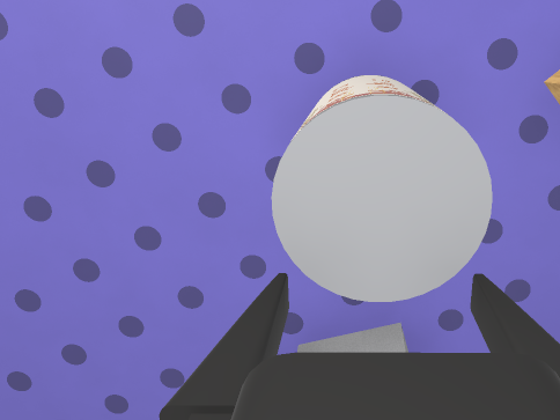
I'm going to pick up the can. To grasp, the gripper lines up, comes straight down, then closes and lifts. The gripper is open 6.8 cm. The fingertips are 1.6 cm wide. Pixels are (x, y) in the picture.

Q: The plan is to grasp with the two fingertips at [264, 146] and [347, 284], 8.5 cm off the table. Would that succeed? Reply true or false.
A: false
